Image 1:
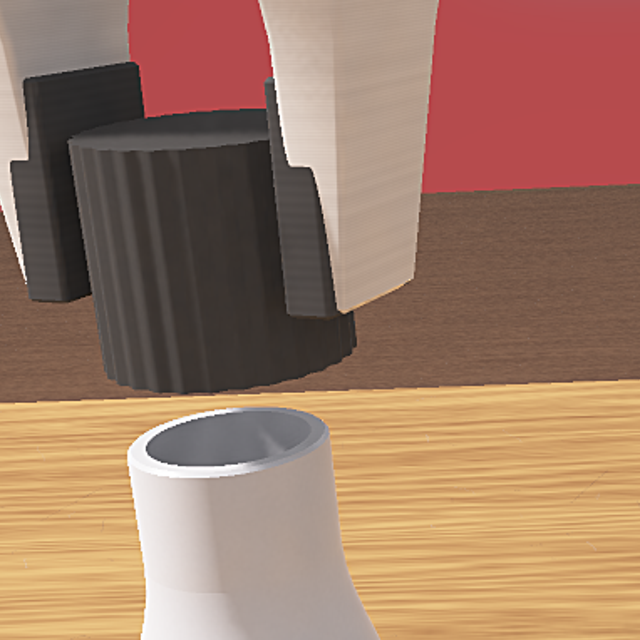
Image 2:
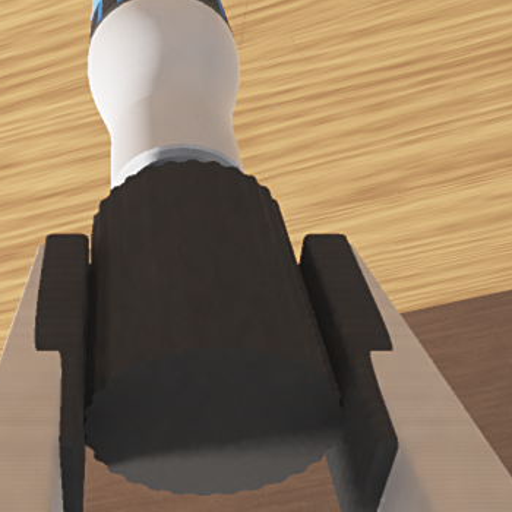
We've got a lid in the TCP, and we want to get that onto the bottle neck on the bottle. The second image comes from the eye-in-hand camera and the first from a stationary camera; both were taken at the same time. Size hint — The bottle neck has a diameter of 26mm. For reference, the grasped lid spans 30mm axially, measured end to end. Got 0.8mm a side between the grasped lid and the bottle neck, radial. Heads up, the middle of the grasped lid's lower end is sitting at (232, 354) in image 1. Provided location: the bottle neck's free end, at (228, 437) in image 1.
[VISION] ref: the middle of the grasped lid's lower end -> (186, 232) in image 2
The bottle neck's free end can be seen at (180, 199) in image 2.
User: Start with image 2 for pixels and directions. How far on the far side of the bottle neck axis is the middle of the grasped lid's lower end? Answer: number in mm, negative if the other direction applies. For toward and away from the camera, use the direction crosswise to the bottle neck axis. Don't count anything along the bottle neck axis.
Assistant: -3.2

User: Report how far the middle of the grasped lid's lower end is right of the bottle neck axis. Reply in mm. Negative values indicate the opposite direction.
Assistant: 0.4
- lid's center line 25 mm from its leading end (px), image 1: (207, 164)
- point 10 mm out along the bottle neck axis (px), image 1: (219, 365)
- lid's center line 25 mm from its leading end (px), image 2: (207, 389)
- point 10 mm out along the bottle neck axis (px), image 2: (185, 243)
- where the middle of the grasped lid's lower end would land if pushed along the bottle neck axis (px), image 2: (180, 186)
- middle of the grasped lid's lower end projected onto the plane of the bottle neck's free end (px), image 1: (242, 429)

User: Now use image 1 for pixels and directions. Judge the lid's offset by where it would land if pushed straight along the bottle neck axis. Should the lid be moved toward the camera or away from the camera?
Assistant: toward the camera

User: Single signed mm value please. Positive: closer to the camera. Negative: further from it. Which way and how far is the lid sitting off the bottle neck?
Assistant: -2.6
